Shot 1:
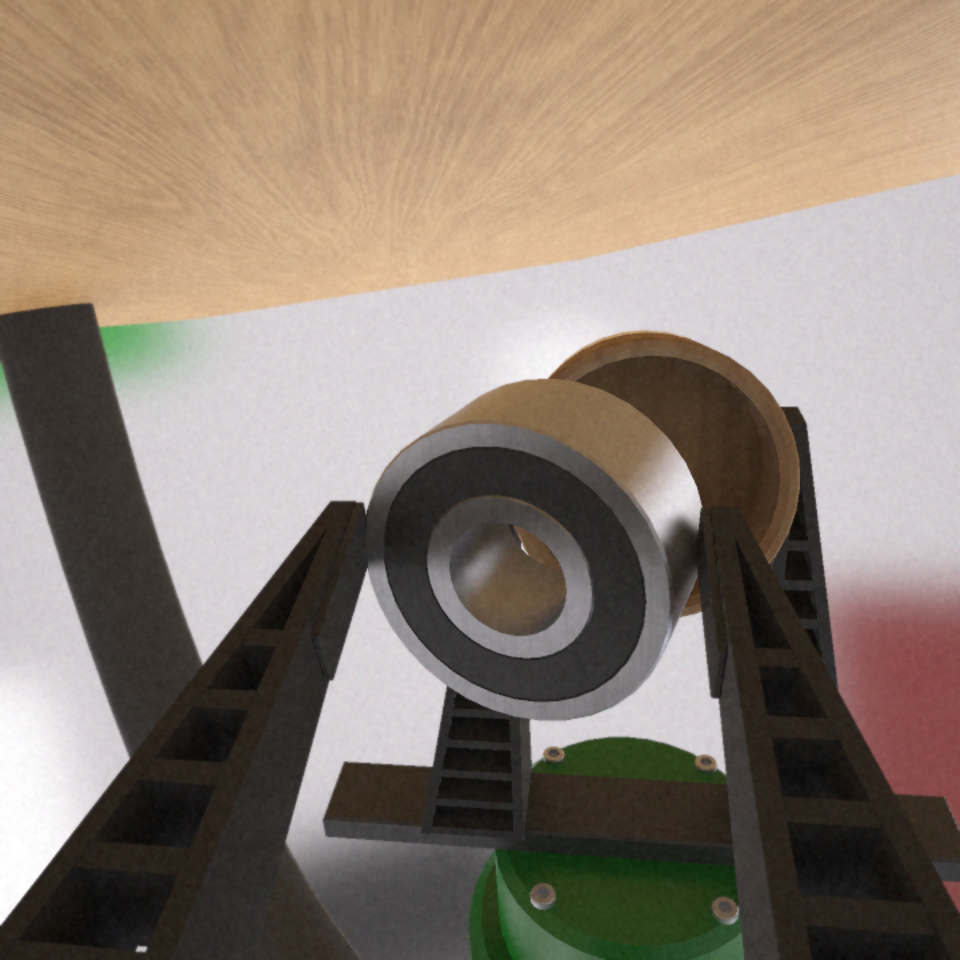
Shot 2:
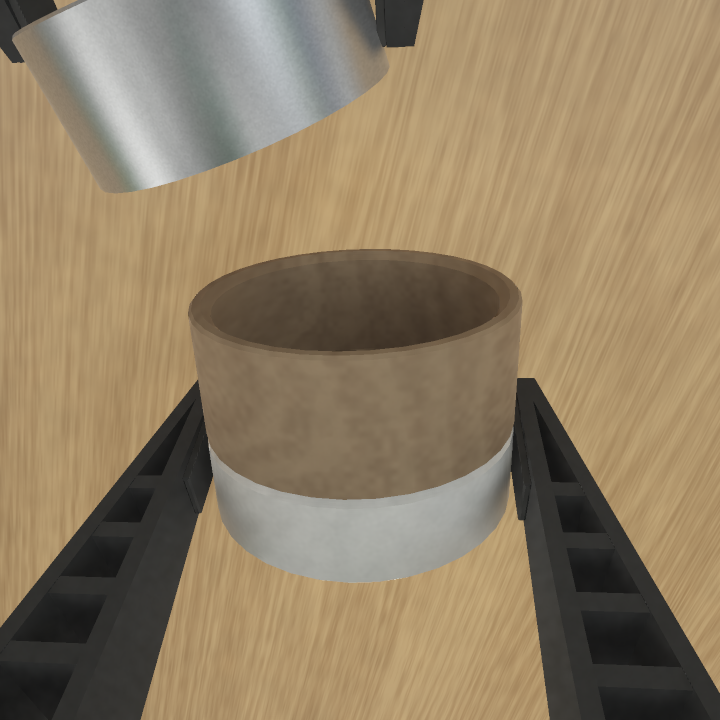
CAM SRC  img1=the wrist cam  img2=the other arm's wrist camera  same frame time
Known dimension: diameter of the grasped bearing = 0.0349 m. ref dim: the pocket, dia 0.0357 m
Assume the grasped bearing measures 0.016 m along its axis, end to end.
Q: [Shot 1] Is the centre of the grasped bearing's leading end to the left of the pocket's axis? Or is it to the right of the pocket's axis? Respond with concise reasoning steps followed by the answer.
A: Leading end at (557, 520), pocket at (649, 484)
Gap along the axis ≈ 20.3 mm
Pushed straight in, it lands at (565, 484)
Its miss has a component of 84.5 px to the left
Scale that way ≈ 7.13 px/mm
Offset = 84.5 / 7.13 = 11.9 mm
Answer: left
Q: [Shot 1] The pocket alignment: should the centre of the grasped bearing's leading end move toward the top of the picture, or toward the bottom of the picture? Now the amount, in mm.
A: up, 0.4 mm
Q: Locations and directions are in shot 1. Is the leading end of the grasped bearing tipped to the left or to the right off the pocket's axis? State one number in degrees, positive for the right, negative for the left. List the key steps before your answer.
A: Leading end at (557, 520)
10 mm back along its center line: (526, 556)
If it were straight, that would be at (552, 543)
The difference has a component of 26.1 px to the left
At about 9.16 px/mm, that's 26.1 / 9.16 = 2.8 mm
Its back end leans asin(2.8 / 10) = 16° that way, so its leading end points to the right
Answer: 16
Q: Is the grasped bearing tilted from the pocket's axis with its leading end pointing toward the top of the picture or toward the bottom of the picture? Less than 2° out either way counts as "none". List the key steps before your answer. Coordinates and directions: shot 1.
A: Leading end at (557, 520)
10 mm back along its center line: (526, 556)
If it were straight, that would be at (552, 543)
The difference has a component of 16.0 px toward the bottom of the picture
At about 8.81 px/mm, that's 16.0 / 8.81 = 1.8 mm
Its back end leans asin(1.8 / 10) = 10° that way, so its leading end points toward the top of the picture
Answer: up
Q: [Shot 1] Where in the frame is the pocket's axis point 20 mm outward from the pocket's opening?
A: (658, 519)
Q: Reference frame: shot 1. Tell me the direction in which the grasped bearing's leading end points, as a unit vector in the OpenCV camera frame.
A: [0.41, -0.36, 0.84]
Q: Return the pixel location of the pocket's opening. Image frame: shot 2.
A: (354, 290)
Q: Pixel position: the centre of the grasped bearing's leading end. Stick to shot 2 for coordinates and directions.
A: (243, 120)
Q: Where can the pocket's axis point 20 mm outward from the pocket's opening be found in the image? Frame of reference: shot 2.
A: (347, 120)
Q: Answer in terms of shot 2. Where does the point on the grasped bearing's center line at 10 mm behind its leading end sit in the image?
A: (202, 27)
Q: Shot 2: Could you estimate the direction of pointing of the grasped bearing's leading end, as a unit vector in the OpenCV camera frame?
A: [0.33, 0.78, 0.52]
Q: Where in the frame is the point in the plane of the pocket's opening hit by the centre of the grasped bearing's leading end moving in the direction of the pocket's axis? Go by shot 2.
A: (261, 291)
